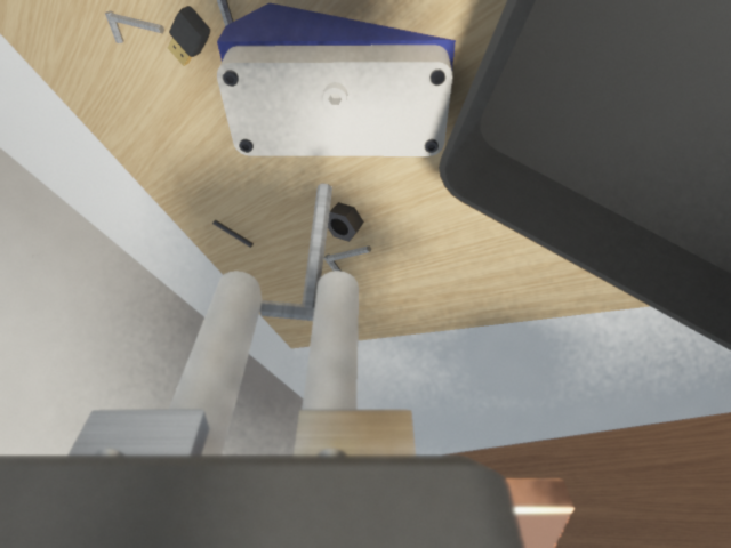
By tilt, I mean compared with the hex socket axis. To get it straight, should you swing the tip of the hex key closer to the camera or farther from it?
farther
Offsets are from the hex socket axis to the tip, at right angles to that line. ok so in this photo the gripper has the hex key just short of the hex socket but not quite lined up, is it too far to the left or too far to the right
too far to the right
